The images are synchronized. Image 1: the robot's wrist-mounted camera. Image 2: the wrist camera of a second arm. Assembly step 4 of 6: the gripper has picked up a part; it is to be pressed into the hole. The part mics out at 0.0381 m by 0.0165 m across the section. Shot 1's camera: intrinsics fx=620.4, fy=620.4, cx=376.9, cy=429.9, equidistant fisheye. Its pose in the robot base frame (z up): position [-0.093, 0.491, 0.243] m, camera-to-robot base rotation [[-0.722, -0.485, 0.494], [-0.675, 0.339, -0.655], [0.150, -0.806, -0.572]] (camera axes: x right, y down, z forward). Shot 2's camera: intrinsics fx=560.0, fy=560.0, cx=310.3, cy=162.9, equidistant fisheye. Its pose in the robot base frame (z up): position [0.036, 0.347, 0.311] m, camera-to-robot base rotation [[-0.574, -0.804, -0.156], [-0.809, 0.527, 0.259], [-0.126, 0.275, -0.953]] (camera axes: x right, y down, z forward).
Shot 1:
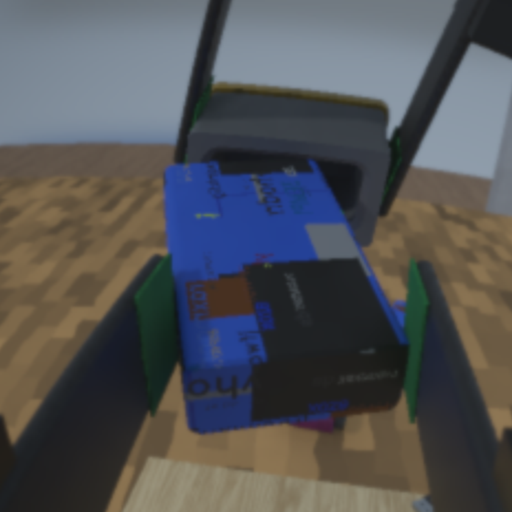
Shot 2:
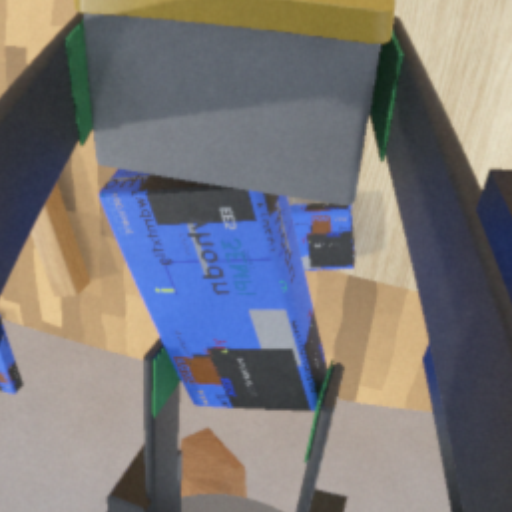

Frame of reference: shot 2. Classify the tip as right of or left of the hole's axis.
left
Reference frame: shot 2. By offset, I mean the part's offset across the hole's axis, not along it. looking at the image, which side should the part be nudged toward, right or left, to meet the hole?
right
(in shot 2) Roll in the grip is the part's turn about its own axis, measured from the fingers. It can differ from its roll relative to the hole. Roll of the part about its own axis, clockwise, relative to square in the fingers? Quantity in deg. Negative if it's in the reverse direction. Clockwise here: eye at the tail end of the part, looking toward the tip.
5
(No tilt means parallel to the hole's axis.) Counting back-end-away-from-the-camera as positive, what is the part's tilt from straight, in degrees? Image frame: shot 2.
-6 degrees
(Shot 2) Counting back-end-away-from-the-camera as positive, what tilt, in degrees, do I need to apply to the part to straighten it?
6 degrees
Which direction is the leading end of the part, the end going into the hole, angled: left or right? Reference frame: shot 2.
left
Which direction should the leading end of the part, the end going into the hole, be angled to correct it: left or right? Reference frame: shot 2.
right
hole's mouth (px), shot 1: x=283, y=190
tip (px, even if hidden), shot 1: x=240, y=189
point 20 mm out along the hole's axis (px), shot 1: x=276, y=230
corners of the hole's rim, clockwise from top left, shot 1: x=208, y=152, x=365, y=169, x=354, y=228, x=206, y=213
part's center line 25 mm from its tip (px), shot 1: x=255, y=241
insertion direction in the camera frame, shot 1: [-0.03, -0.77, 0.64]
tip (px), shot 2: x=184, y=170
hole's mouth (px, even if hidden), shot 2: x=236, y=146
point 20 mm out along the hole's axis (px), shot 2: x=234, y=223
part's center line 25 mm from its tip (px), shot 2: x=215, y=262
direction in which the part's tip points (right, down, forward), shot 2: [-0.17, -0.87, -0.46]
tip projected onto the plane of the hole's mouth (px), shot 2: x=184, y=144
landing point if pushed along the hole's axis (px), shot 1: x=243, y=178
